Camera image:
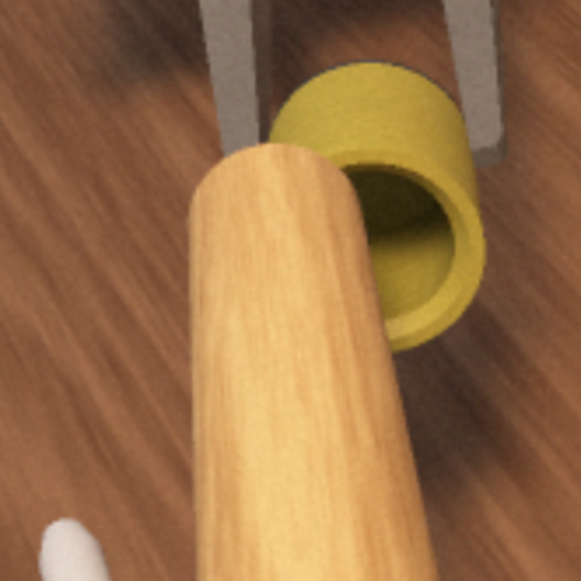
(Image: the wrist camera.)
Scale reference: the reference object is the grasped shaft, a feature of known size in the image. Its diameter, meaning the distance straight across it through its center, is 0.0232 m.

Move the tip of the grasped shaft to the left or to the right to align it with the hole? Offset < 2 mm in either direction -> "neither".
Right

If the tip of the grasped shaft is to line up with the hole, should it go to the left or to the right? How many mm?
Right, 13 mm

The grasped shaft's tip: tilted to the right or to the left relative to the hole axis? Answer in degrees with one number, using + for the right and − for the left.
-5

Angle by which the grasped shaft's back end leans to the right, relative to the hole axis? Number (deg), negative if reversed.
5

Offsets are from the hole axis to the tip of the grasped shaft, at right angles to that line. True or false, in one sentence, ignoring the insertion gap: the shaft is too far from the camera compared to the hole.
False, it is not too far from the camera.

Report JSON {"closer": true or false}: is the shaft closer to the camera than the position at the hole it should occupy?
{"closer": true}
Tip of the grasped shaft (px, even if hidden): [274, 220]
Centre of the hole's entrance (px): [370, 254]
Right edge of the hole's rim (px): [455, 257]
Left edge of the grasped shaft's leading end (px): [196, 220]
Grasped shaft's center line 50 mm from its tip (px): [297, 411]
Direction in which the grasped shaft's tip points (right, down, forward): [-0.07, -0.47, 0.88]
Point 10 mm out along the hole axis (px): [371, 286]
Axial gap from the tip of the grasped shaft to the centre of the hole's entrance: 6 mm
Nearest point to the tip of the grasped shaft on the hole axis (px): [371, 274]
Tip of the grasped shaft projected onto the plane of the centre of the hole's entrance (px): [276, 201]
